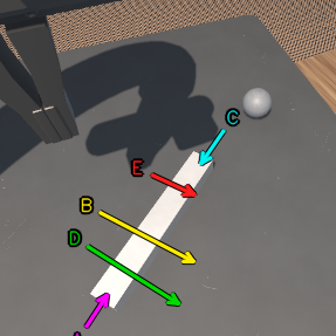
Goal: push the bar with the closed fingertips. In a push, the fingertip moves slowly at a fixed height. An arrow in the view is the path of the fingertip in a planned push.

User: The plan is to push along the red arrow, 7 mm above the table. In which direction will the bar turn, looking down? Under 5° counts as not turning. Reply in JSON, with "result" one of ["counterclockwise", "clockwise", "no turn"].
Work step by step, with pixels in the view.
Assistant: The push goes from [152, 175] to [193, 194].
In the view, it goes mostly right.
The center of mass is at [161, 222].
The push's line passes above the center of mass.
Pushing right, above the center of mass, turns it clockwise.
Answer: {"result": "clockwise"}
